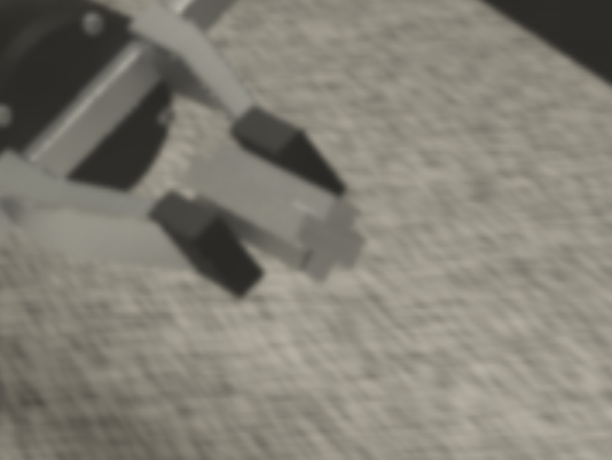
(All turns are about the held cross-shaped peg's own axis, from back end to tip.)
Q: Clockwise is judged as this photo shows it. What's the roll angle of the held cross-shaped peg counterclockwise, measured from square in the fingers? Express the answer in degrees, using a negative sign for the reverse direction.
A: +22
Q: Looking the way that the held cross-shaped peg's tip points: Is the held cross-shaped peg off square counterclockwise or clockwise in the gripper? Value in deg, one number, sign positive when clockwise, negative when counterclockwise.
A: +22
